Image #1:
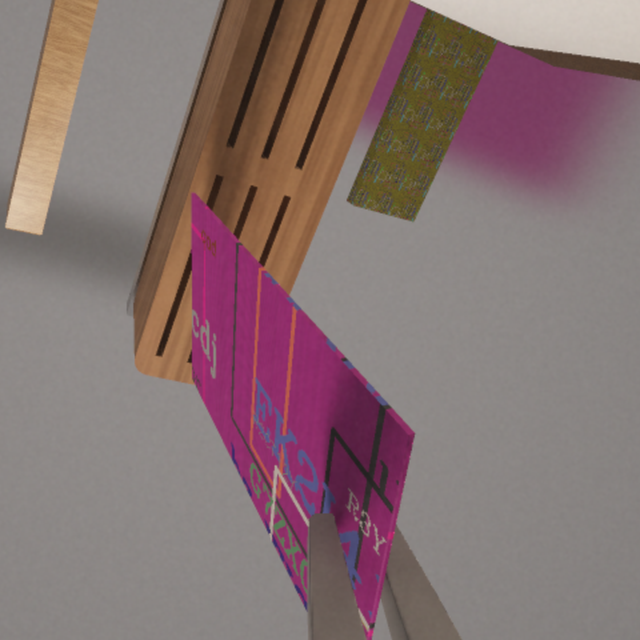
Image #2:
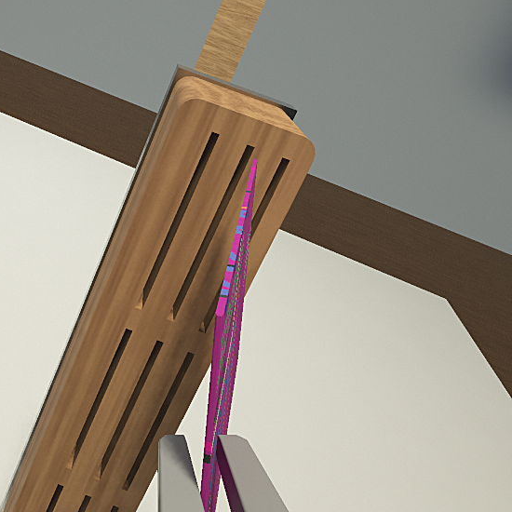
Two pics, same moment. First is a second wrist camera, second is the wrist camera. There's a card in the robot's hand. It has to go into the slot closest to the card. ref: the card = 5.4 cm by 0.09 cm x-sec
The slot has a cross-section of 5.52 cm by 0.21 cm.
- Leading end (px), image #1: (193, 292)
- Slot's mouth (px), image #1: (187, 271)
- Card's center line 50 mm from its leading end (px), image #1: (271, 418)
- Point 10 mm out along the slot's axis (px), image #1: (191, 286)
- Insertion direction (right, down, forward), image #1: [-0.14, -0.39, 0.91]
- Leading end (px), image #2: (245, 262)
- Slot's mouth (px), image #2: (241, 250)
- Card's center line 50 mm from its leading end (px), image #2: (227, 363)
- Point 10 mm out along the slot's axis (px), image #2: (246, 266)
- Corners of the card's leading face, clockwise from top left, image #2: (253, 164), (257, 164), (238, 353), (235, 352)
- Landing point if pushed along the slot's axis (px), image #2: (240, 245)
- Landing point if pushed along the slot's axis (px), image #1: (189, 275)
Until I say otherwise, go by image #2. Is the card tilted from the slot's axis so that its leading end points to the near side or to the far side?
Far side
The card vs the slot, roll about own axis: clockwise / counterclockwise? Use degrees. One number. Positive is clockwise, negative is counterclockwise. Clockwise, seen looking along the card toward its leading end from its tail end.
-19
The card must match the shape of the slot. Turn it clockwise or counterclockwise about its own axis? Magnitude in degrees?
Clockwise, 19 degrees
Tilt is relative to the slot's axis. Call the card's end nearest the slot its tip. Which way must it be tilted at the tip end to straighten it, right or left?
left
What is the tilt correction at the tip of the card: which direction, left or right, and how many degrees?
Left, 9°
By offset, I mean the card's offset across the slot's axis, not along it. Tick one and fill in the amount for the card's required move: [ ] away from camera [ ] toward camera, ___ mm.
Away from camera, 2 mm
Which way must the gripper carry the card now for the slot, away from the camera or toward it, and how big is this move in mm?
Away from the camera, 2 mm.
